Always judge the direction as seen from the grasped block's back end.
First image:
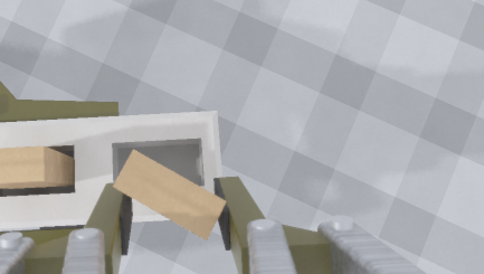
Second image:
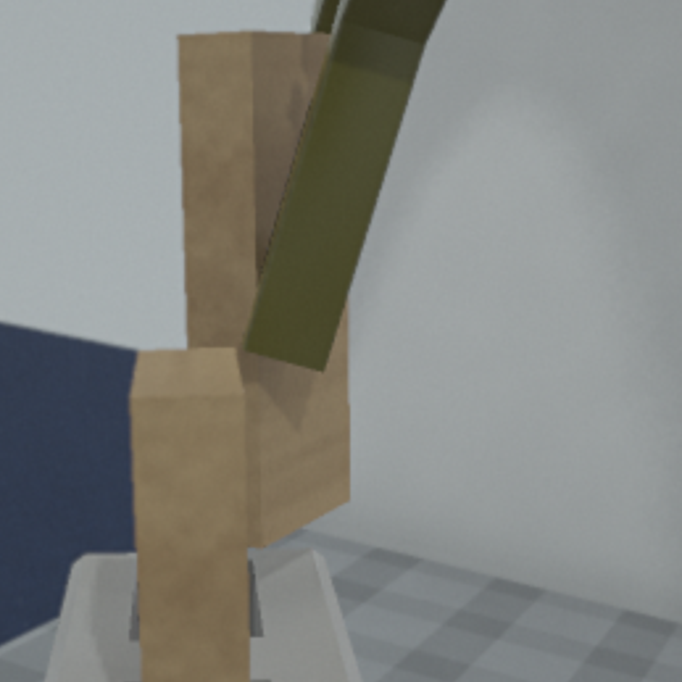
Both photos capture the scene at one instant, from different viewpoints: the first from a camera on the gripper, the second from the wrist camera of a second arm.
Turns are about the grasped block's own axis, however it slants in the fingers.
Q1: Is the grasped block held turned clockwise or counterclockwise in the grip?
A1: clockwise
